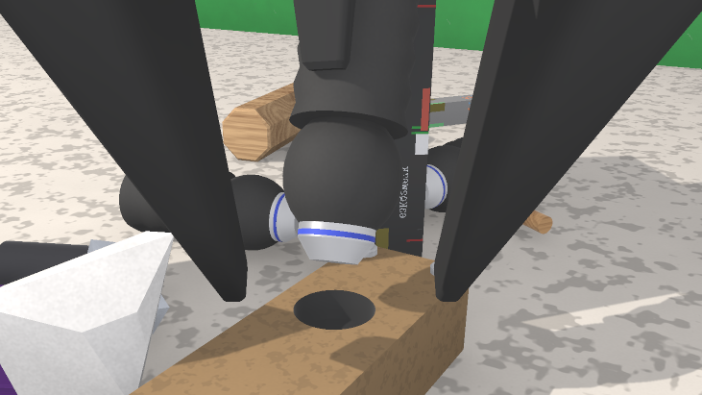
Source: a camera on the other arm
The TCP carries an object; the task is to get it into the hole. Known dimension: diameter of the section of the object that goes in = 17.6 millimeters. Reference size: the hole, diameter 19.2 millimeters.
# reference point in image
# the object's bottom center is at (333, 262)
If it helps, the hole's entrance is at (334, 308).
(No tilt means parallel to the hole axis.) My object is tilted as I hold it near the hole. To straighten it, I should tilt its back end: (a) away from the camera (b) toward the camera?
b
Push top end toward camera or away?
toward
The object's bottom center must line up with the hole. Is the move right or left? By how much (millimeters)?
right, 0.1 mm
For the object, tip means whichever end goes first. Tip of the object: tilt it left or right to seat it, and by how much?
Right by 6°
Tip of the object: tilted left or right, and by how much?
Left by 6°
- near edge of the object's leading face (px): (335, 261)
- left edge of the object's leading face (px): (309, 259)
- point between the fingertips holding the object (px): (359, 76)
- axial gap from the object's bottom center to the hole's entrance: 12.0 mm
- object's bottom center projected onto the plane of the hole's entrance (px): (333, 308)
